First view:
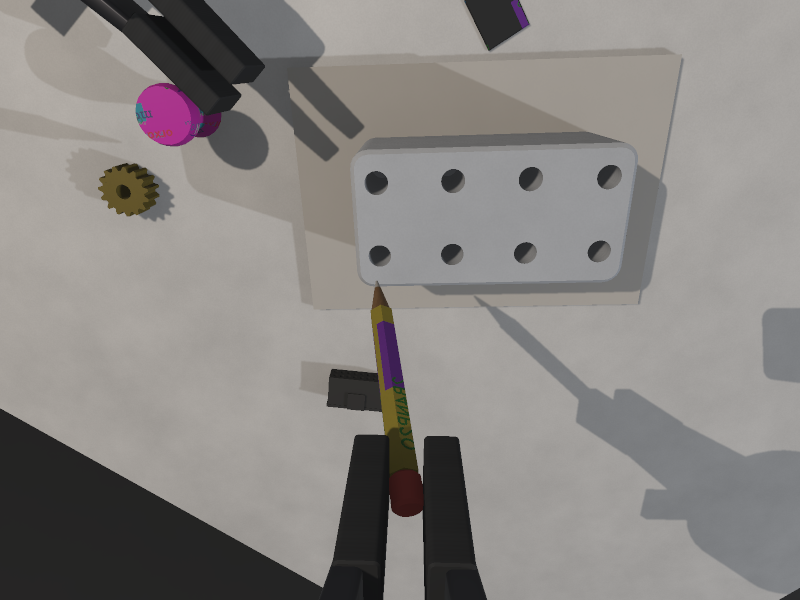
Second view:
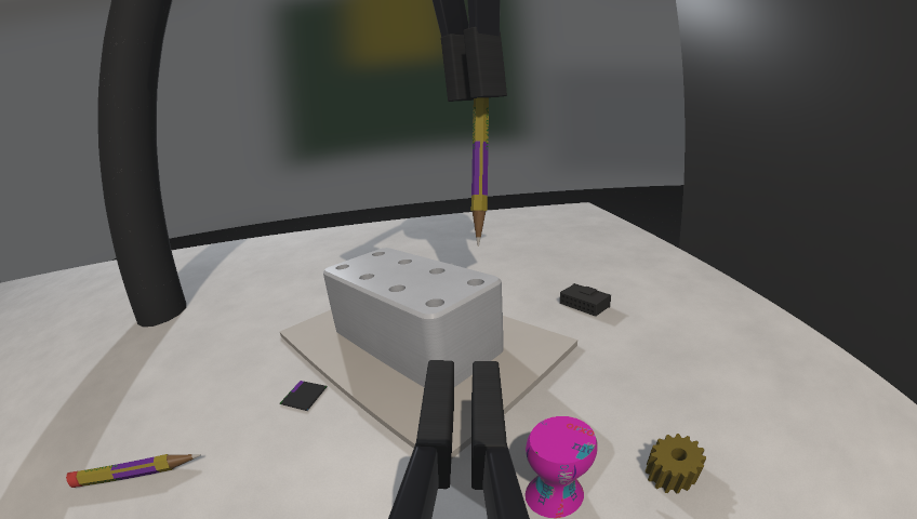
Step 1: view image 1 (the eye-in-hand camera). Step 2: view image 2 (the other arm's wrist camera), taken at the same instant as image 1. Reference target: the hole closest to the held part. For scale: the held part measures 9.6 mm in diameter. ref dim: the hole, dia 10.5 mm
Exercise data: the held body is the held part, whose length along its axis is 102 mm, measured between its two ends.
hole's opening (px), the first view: [379, 256]
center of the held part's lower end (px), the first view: [376, 281]
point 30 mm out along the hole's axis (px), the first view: [375, 279]
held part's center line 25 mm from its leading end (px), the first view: [382, 320]
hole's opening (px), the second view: [475, 282]
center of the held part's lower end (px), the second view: [478, 246]
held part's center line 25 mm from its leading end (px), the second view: [479, 204]
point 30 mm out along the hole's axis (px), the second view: [472, 234]
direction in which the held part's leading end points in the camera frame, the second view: [-0.03, 1.00, 0.03]
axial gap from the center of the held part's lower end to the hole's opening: 21.7 mm
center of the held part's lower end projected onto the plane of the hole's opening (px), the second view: [480, 279]
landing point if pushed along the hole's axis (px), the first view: [379, 264]
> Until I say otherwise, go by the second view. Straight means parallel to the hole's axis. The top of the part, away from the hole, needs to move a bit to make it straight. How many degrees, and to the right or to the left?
5° to the left
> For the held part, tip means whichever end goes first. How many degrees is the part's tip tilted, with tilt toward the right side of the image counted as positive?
-5°
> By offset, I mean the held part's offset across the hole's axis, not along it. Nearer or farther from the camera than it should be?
farther
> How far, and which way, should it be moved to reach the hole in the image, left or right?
2.9 mm left
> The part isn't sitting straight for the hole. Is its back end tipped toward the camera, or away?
Away
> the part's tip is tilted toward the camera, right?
yes
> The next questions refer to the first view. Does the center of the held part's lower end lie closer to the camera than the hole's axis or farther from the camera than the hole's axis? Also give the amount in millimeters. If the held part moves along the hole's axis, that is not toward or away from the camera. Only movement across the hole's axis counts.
4.1 mm farther
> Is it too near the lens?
No
